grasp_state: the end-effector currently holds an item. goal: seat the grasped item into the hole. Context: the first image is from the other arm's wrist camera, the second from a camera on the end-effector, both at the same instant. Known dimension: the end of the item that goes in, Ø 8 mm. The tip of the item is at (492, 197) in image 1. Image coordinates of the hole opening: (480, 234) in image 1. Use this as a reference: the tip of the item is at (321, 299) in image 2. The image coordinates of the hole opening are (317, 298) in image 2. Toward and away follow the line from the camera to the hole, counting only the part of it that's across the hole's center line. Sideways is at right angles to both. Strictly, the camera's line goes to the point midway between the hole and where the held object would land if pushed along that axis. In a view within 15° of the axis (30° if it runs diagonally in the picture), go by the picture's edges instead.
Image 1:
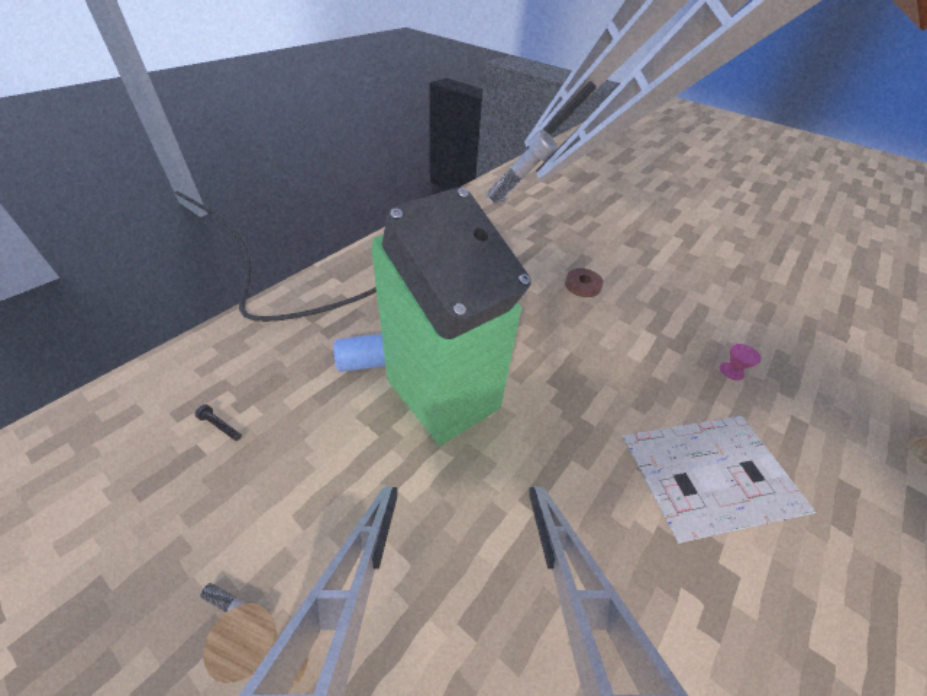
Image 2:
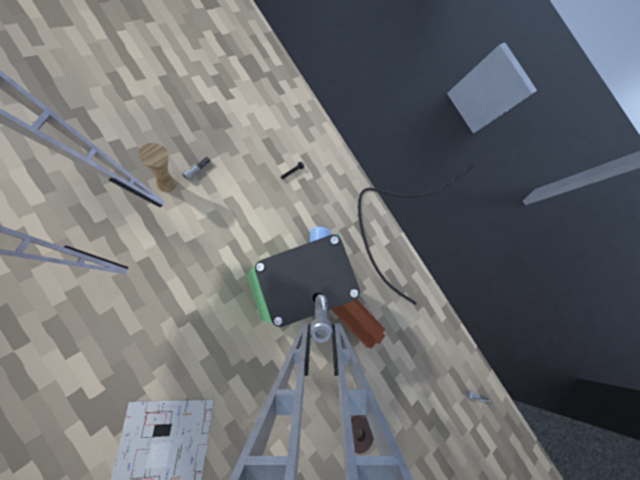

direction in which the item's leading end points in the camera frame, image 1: [-0.60, 0.42, 0.68]
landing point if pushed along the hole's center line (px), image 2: (322, 295)

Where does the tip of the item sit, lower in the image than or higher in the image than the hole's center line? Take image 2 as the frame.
higher

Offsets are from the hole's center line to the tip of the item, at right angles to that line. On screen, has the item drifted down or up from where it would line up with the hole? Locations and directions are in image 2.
Up
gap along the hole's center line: 25 mm
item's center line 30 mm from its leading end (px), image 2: (321, 325)

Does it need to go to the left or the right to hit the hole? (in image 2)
left
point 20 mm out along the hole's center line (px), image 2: (316, 301)

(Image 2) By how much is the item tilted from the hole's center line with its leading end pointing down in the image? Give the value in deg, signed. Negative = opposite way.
-21
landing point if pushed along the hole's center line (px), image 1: (476, 229)
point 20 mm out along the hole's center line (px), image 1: (493, 210)

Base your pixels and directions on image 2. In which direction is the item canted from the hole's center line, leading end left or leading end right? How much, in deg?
left, 1°

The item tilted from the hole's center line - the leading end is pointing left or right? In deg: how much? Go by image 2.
left, 1°
